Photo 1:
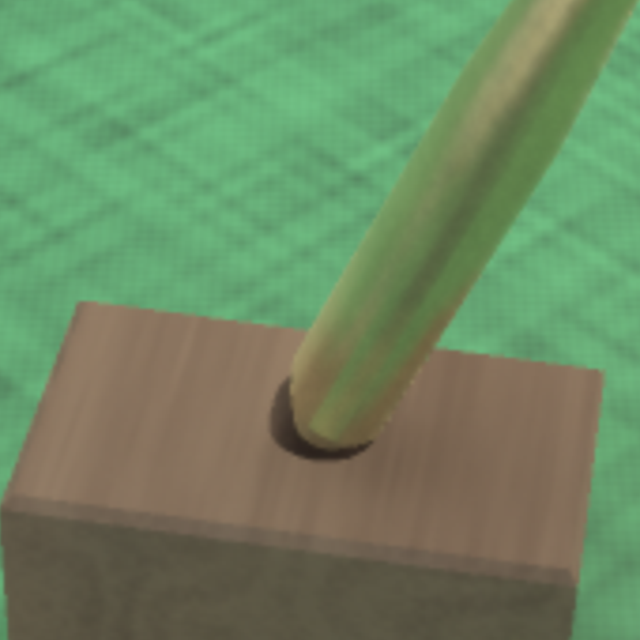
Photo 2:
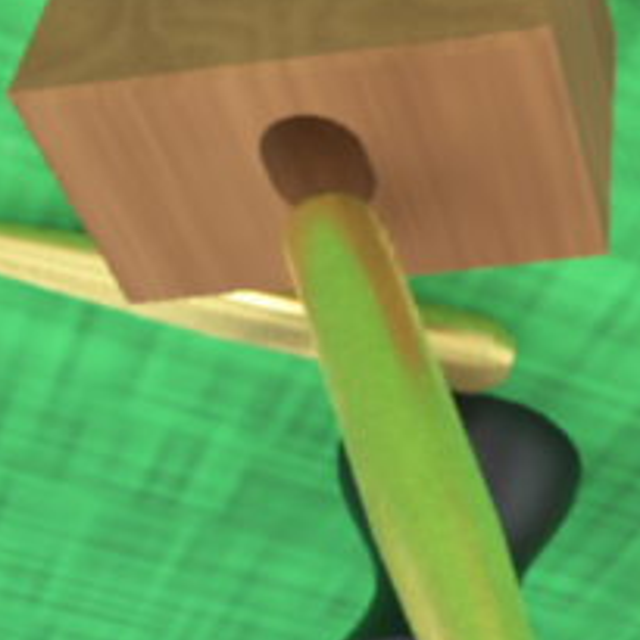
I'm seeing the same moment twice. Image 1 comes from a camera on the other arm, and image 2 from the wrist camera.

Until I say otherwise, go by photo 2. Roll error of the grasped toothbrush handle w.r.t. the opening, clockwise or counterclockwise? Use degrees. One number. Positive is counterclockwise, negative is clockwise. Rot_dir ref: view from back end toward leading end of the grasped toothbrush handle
+9

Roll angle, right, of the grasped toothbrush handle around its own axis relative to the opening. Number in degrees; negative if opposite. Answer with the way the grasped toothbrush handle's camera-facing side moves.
-9

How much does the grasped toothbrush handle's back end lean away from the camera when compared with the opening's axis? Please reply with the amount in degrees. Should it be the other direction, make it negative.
-9

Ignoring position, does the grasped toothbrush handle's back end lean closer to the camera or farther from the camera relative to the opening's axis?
Closer

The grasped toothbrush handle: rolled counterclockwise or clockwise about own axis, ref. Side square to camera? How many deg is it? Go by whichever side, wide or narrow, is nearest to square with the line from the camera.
12° counterclockwise

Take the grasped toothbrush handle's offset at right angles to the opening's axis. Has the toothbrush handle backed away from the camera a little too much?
Yes

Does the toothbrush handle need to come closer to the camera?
Yes.
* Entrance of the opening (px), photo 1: (326, 412)
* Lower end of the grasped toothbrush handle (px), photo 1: (322, 419)
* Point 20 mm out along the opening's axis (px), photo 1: (333, 258)
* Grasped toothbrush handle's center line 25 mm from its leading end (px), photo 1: (425, 249)
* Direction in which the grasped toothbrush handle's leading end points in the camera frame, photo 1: [-0.44, 0.63, 0.64]
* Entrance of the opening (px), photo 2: (318, 167)
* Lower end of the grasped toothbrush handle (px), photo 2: (328, 217)
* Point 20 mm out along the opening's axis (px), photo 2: (287, 307)
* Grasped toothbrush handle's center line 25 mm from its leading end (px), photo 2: (386, 381)
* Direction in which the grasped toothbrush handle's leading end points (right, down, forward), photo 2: [-0.35, -0.65, 0.67]
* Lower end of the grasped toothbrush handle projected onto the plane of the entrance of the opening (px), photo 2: (332, 197)
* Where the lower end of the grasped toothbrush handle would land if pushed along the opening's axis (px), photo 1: (321, 441)
